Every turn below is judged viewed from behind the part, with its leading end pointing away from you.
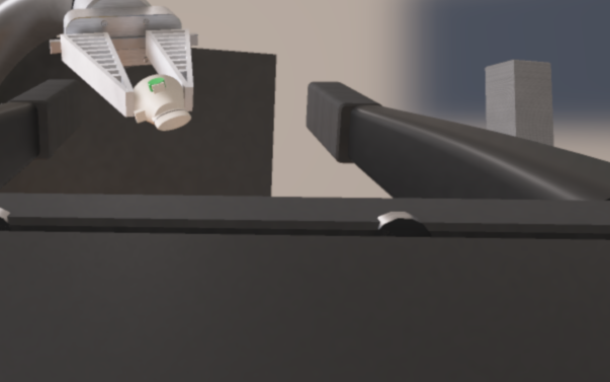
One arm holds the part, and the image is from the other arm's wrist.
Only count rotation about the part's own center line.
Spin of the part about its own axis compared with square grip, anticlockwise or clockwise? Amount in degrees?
14 deg clockwise
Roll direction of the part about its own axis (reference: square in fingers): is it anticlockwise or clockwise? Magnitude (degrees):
14 deg clockwise
